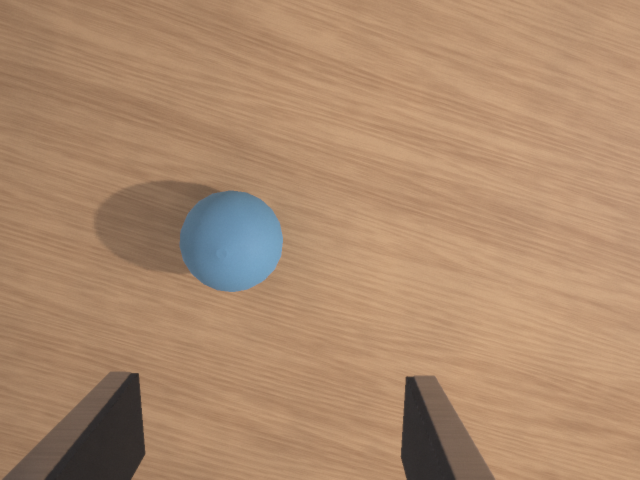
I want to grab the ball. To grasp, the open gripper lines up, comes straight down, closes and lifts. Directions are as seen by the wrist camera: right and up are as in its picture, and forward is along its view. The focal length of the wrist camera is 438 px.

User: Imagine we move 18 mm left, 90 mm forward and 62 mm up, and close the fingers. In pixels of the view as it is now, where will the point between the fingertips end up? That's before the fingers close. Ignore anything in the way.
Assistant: (254, 194)

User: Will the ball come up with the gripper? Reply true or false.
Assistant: false

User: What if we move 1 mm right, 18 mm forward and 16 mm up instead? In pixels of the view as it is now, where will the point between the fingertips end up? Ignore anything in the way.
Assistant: (284, 332)

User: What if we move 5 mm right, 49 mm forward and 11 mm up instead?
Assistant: (301, 327)
